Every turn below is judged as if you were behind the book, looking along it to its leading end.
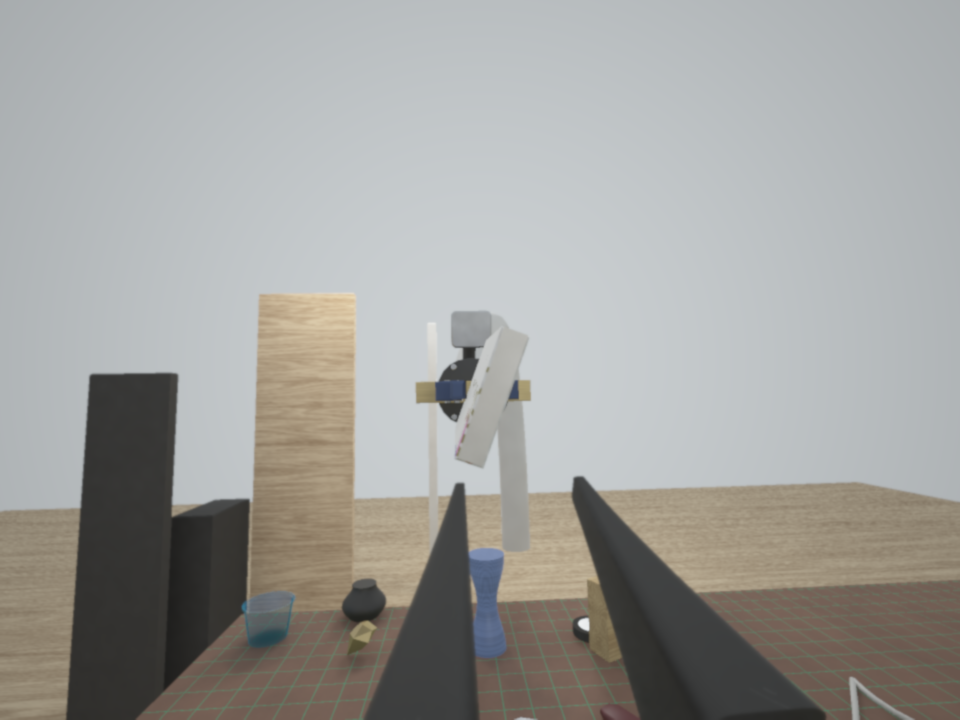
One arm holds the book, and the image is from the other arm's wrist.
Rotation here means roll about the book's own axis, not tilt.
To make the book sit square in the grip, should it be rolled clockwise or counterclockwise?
Clockwise
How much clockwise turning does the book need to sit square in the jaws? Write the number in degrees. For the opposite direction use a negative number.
+20
